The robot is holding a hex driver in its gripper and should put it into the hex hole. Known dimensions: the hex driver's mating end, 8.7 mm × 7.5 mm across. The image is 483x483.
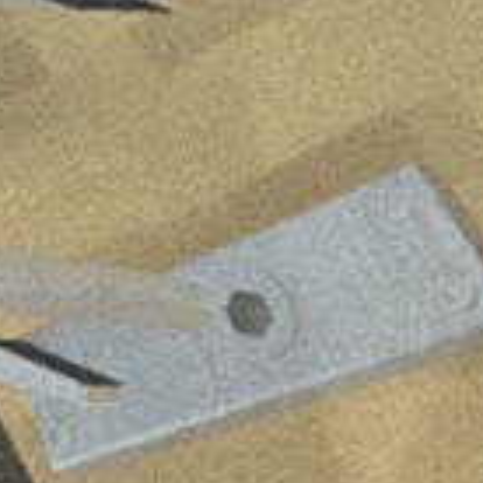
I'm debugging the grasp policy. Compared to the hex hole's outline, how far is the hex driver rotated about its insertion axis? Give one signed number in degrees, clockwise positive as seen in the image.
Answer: 8°
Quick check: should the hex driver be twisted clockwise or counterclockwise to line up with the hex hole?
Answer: counterclockwise
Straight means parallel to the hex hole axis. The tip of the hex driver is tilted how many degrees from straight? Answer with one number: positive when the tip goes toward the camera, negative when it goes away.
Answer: +2°
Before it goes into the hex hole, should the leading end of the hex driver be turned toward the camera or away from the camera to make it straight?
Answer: away
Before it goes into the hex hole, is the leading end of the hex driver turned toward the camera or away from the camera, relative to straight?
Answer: toward
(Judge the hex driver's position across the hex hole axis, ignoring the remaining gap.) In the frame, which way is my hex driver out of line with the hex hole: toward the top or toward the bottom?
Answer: bottom
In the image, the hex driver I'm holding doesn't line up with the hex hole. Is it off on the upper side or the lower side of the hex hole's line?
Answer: lower
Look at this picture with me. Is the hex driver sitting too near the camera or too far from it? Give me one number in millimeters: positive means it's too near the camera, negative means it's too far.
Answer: +4.4 mm
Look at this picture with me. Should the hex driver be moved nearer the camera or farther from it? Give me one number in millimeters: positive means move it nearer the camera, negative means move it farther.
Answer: -4.4 mm
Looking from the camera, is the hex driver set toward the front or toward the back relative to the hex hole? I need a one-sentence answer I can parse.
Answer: It is set toward the front.
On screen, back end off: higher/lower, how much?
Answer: Lower, 3°
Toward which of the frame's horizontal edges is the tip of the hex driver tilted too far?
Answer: Toward the top edge
